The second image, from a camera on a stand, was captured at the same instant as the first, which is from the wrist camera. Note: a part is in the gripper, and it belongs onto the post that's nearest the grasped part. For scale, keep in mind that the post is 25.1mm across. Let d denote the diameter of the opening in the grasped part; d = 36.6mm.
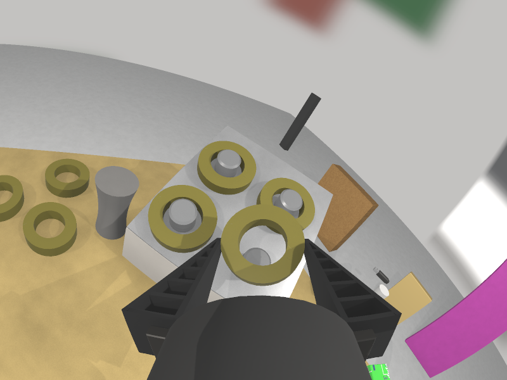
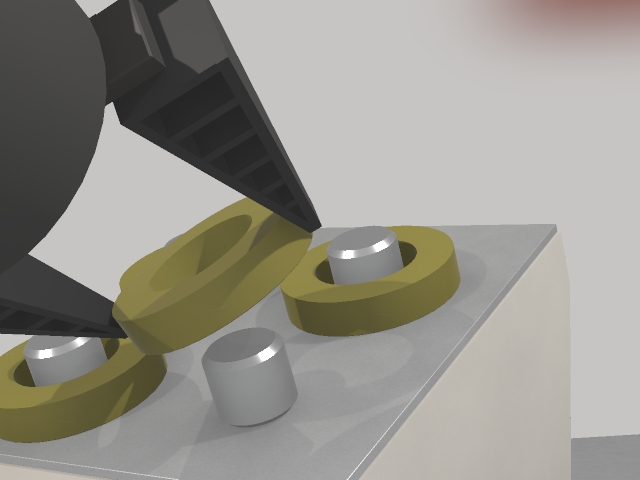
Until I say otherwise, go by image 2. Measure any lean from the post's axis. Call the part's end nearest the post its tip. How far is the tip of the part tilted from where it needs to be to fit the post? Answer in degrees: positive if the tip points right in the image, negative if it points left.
+18°

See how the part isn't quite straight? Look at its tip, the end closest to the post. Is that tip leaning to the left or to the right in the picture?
Right

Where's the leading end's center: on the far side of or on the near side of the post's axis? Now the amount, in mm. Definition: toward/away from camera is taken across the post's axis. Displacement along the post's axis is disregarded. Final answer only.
7.3 mm to the far side

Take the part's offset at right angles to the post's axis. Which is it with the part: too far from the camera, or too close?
Too far from the camera, 7.3 mm.

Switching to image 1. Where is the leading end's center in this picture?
(262, 246)

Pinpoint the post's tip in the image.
(257, 260)

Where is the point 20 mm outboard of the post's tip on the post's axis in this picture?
(265, 254)

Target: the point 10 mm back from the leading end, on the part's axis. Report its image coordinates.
(262, 242)

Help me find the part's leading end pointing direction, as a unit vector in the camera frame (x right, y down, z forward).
[0.02, 0.52, 0.85]

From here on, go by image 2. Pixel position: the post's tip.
(240, 344)

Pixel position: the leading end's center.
(224, 286)

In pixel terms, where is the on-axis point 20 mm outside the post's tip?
(222, 283)

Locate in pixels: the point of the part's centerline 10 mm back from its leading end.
(205, 260)

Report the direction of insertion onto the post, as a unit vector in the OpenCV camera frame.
[0.23, 0.91, 0.34]

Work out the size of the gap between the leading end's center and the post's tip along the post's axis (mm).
16.2

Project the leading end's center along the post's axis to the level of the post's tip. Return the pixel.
(238, 334)

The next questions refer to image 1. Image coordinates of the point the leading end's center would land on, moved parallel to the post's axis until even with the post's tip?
(256, 252)
